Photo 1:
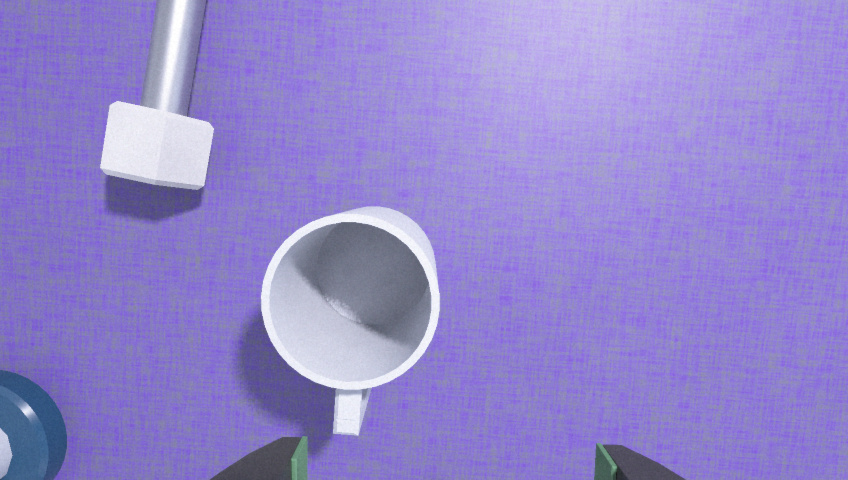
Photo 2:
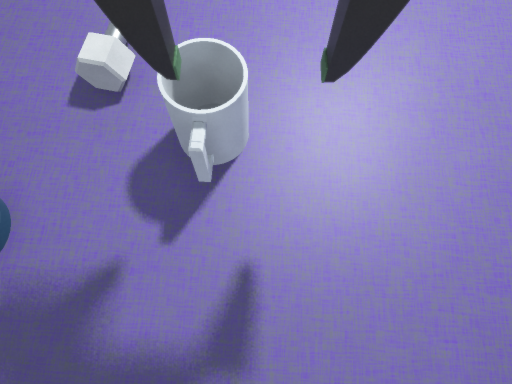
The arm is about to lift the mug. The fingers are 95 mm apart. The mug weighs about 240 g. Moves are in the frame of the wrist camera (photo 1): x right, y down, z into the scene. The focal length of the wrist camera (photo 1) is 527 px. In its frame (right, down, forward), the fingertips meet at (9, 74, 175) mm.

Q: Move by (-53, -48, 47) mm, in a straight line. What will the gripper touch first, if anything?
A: Nothing
